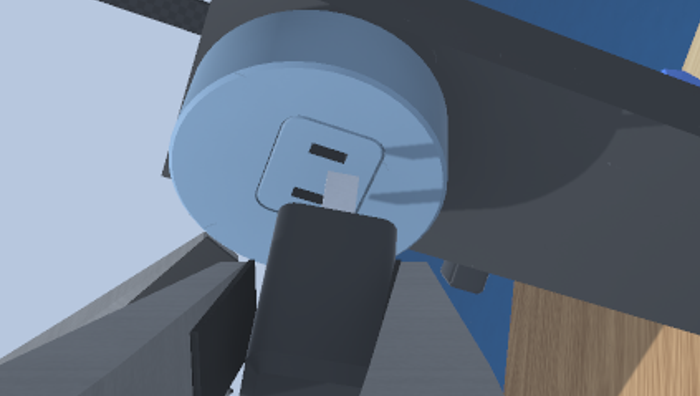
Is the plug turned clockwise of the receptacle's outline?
No.
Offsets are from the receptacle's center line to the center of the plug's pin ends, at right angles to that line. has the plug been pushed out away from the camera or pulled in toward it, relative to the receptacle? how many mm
pushed out away from the camera, 1 mm
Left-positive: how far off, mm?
-5 mm
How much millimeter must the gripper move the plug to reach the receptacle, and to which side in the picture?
5 mm to the left
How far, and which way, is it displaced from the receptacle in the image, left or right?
5 mm right
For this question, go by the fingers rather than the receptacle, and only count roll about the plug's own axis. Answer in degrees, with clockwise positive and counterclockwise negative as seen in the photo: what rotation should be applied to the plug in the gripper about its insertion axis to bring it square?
-15°
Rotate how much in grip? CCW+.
+15°
